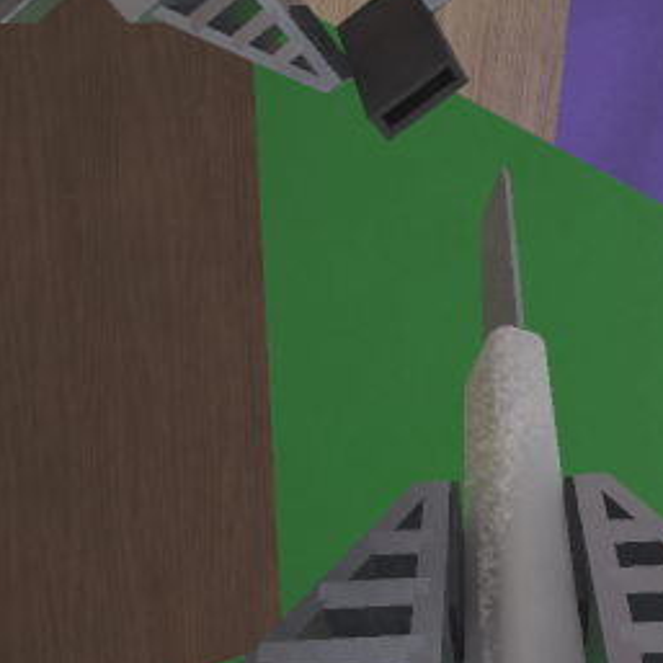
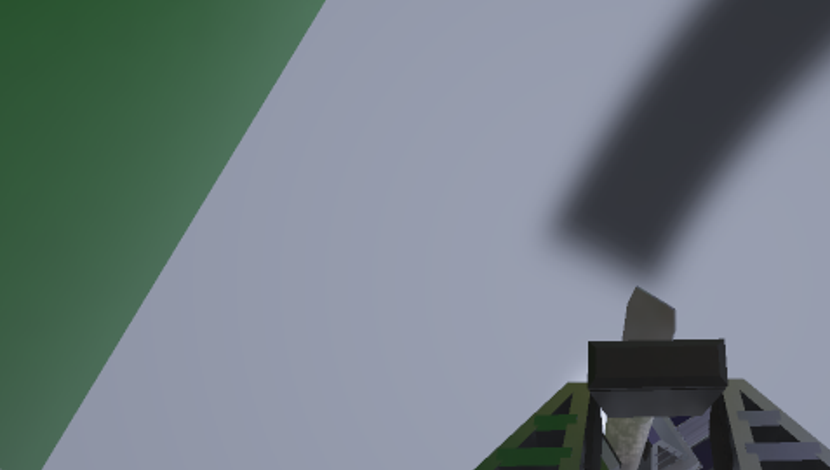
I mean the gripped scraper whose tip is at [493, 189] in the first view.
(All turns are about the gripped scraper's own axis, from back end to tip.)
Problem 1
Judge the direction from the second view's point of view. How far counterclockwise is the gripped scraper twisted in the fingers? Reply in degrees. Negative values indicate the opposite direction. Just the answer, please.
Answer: 23.0
